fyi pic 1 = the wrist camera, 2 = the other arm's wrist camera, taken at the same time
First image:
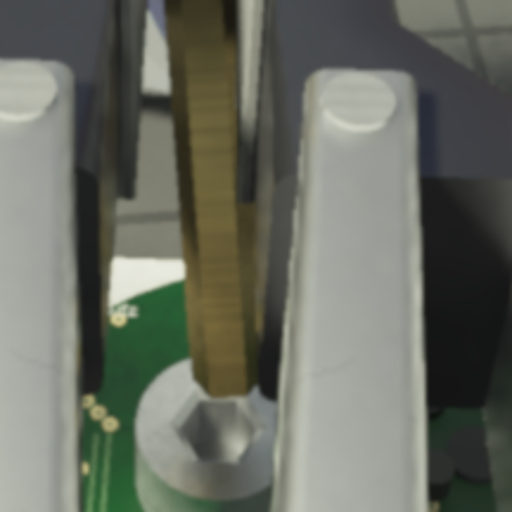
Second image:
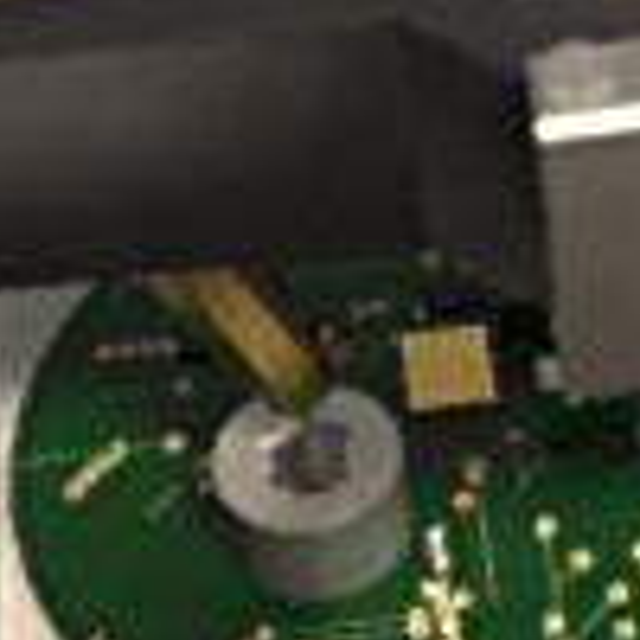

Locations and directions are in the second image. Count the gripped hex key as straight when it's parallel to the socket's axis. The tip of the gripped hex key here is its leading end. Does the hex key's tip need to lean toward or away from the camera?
It needs to lean toward the camera.
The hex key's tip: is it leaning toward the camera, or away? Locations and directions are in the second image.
away
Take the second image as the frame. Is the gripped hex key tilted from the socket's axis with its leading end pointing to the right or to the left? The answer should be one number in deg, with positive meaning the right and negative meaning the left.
20.7
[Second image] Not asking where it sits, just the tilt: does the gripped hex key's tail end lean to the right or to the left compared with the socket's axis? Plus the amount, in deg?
20.7° left
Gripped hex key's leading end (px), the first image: [228, 381]
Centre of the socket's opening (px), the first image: [218, 424]
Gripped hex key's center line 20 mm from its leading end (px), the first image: [216, 197]
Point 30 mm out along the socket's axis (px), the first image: [228, 230]
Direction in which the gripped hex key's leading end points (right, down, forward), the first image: [0.06, 0.95, 0.30]
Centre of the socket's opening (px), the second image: [307, 456]
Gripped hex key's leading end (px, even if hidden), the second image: [302, 387]
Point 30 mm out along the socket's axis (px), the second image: [267, 220]
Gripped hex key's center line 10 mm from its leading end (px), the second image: [249, 328]
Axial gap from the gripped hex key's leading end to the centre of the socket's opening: 8.3 mm
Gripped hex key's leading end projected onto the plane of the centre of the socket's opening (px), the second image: [312, 449]
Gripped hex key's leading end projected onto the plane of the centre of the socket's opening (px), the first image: [225, 429]
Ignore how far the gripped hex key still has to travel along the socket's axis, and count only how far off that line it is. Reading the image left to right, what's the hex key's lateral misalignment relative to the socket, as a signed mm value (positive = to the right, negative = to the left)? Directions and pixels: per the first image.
+0.8 mm
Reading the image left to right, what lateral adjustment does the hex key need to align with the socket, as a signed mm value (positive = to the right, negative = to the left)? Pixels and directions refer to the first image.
-0.8 mm
